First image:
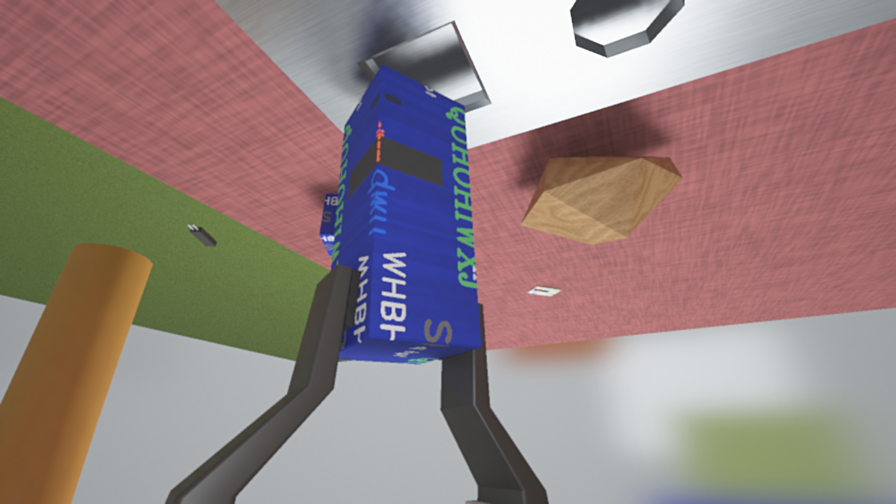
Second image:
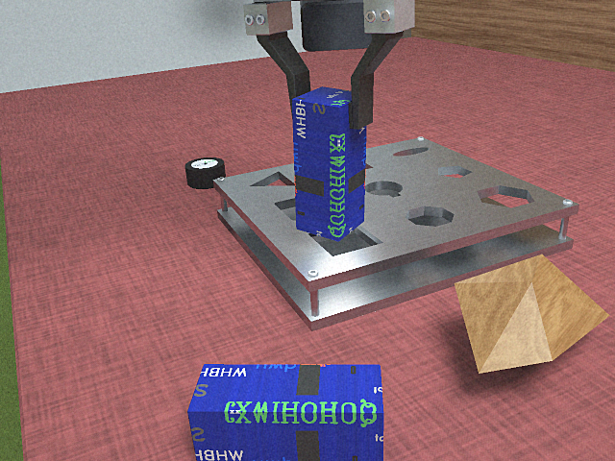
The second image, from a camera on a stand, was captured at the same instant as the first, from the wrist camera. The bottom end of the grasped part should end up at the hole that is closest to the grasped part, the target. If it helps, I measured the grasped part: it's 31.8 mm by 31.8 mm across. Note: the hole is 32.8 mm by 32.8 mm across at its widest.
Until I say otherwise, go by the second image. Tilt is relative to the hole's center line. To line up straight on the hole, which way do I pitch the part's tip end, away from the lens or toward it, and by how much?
Toward the lens, 2°
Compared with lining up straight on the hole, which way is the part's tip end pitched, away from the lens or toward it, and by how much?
Away from the lens, 2°
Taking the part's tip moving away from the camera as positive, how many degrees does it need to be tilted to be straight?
-2°
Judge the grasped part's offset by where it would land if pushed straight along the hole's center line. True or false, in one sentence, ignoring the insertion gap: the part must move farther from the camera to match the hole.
True, it must move farther from the camera.
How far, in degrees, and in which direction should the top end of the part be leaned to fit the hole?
2° to the left
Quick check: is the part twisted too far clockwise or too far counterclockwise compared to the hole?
counterclockwise
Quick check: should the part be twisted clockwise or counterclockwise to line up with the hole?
clockwise
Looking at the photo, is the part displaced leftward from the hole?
Yes
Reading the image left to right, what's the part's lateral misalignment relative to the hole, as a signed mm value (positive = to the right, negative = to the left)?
-9.0 mm
